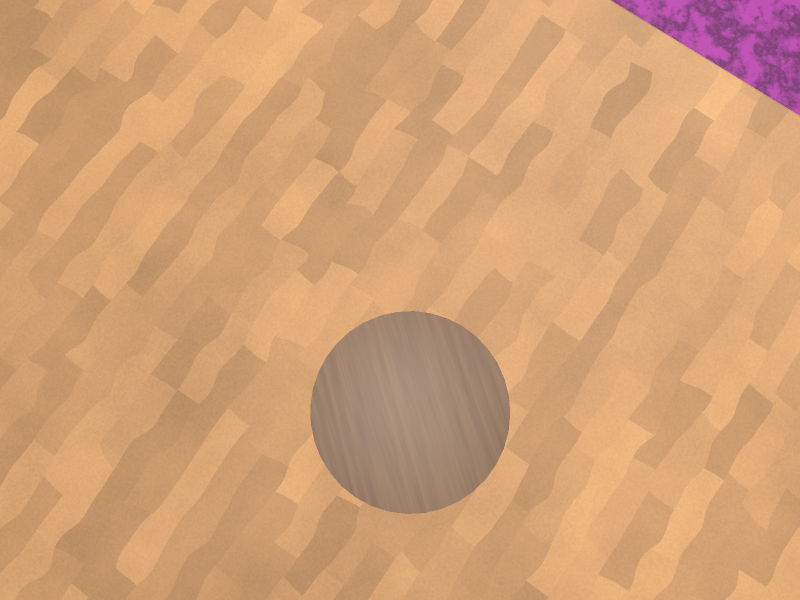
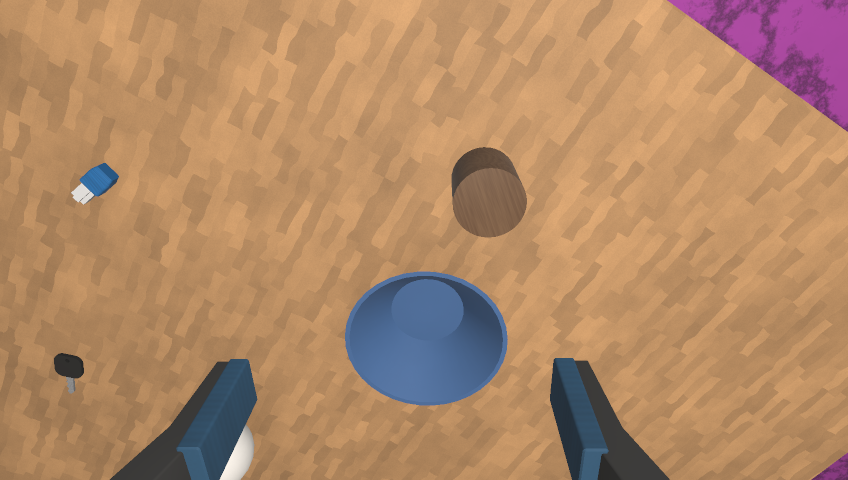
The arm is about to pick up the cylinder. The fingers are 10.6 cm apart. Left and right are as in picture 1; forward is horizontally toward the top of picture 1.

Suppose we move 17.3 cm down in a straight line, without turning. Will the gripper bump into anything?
Yes.
